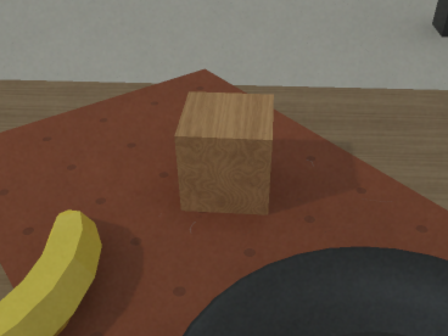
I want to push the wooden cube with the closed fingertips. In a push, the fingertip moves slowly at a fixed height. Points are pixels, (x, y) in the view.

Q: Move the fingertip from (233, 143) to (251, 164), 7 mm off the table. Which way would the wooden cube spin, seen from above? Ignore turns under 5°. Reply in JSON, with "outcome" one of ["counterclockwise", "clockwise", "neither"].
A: {"outcome": "clockwise"}
